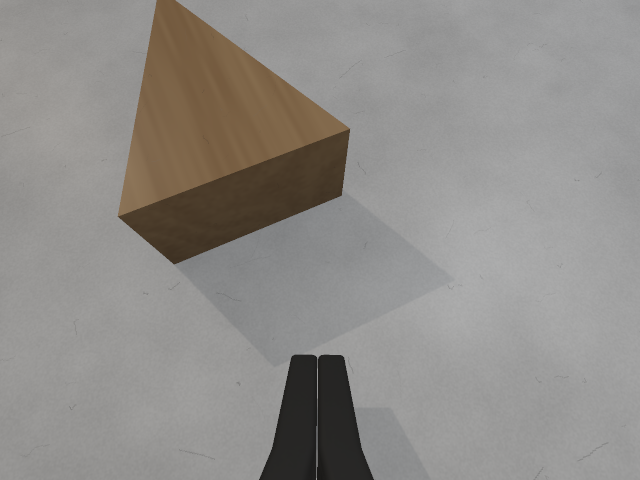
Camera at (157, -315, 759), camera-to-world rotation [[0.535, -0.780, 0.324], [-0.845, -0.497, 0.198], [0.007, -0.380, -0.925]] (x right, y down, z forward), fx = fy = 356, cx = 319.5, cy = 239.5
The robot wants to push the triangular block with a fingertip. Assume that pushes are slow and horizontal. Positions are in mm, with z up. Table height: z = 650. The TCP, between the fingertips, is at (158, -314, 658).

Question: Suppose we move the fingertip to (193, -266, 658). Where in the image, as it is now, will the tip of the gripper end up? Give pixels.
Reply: (250, 195)

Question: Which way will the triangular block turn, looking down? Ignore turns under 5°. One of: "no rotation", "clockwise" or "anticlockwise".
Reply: no rotation
